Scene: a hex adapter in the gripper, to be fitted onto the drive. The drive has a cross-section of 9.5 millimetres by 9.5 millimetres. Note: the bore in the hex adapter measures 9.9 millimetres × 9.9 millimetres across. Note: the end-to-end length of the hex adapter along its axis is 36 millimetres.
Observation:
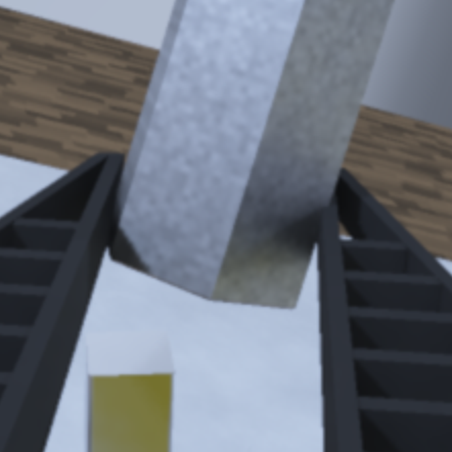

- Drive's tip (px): (129, 352)
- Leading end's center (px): (196, 271)
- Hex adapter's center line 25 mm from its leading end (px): (266, 47)
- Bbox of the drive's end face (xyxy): [85, 330, 175, 375]
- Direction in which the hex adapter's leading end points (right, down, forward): [-0.30, 0.95, 0.10]
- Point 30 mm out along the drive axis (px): (134, 100)
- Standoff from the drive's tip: 12.4 mm
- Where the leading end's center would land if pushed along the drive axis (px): (192, 372)

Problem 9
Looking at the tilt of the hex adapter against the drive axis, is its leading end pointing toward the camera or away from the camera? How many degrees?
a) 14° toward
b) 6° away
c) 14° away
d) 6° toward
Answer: a

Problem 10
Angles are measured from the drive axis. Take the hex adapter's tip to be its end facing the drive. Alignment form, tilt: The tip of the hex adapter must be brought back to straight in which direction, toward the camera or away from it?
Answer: The tip must be brought back 14° away from the camera.

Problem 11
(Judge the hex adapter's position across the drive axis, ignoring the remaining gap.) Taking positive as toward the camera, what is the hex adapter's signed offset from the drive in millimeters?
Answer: +4.1 mm

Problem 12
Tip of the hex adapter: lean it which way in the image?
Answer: Right

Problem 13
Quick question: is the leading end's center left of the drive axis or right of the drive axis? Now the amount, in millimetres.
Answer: Right, 7.1 mm

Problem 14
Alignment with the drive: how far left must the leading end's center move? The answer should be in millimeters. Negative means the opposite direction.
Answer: 7.1
